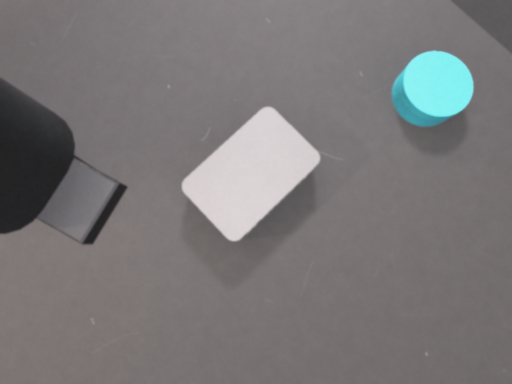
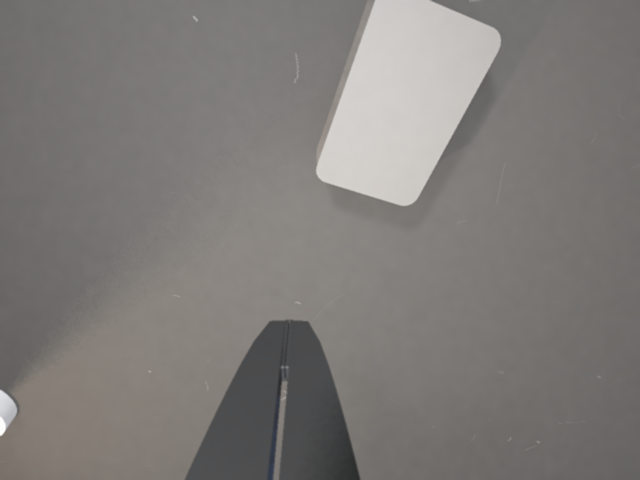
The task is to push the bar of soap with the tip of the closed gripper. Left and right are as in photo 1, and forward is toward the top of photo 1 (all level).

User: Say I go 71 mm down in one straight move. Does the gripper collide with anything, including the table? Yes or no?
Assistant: No
